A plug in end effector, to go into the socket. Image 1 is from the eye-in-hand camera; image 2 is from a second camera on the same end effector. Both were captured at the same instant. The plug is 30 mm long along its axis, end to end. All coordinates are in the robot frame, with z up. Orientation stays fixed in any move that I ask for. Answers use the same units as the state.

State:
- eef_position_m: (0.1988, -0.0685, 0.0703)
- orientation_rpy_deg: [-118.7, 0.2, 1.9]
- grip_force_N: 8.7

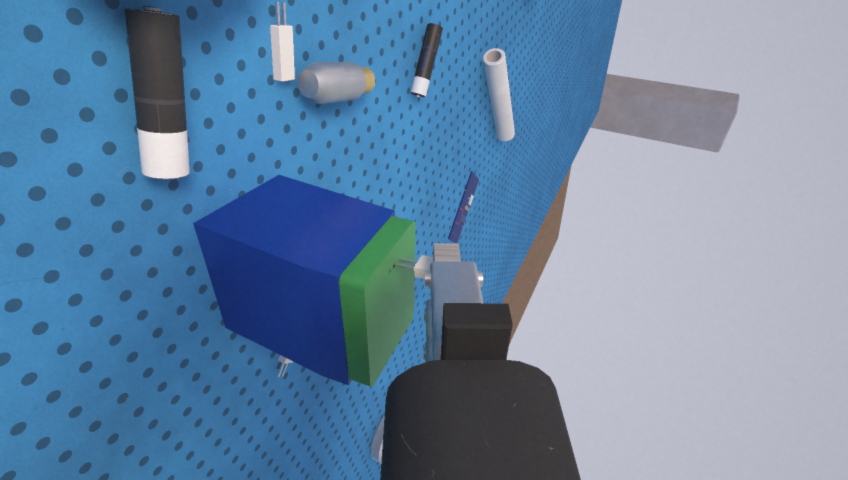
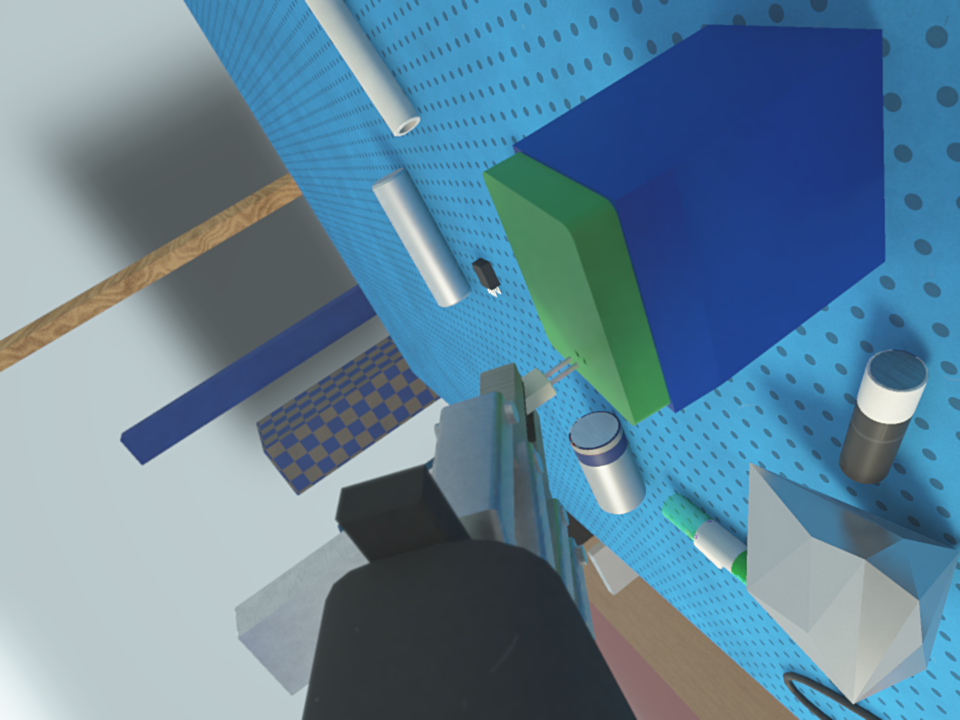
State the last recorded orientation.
[-118.7, 0.2, 1.9]
